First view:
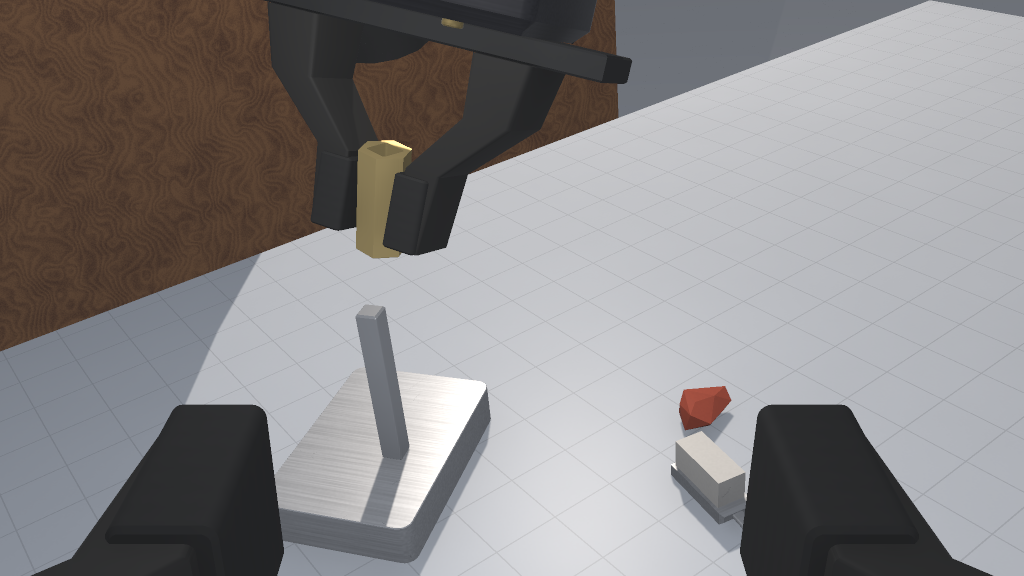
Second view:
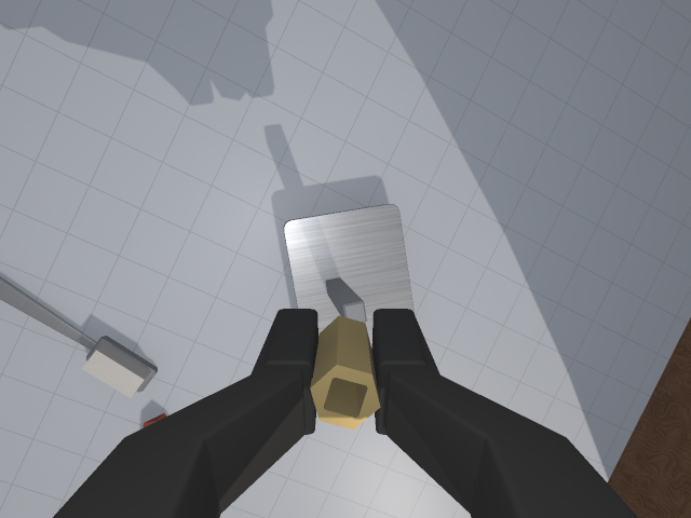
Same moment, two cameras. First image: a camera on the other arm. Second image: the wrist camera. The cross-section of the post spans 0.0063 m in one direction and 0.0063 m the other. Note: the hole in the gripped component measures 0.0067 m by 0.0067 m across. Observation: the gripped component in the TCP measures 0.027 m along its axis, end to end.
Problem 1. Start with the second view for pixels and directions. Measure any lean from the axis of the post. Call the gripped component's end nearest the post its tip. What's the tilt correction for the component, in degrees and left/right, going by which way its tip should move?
9° left

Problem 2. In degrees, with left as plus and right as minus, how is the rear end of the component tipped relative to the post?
+9°

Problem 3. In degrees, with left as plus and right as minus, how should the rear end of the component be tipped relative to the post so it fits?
-9°

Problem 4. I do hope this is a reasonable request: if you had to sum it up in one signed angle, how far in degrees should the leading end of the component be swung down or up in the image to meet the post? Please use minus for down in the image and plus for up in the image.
-6°

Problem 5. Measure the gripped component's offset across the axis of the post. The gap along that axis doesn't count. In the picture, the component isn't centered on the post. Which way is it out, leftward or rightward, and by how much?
Leftward, 5.8 mm

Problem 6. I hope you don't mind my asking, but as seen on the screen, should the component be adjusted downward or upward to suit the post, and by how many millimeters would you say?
Upward, 2.2 mm

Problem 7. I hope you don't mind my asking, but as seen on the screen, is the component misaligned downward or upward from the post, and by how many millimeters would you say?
Downward, 2.2 mm

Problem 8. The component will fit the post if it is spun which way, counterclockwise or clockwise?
counterclockwise
